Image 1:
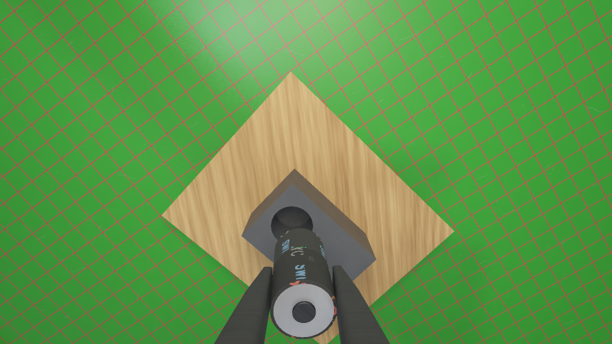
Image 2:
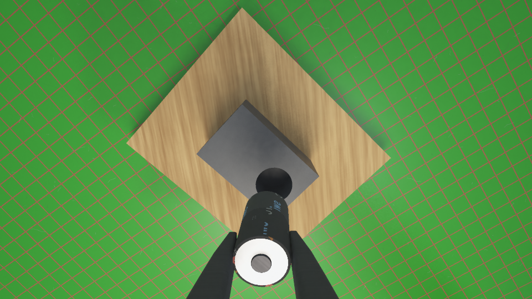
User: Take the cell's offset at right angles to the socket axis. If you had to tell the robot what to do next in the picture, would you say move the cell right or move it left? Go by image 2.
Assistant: I'd say move it right.
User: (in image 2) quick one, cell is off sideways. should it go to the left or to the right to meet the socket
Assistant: to the right
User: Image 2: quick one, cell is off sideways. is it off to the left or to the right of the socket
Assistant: to the left
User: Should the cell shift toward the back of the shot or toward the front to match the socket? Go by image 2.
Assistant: Toward the front
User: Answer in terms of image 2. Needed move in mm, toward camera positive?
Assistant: 1.7 mm
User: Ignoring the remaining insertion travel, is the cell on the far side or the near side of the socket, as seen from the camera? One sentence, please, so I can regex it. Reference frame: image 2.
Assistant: It is on the far side.
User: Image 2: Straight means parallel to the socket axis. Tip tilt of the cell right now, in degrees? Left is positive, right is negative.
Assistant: -3.0°
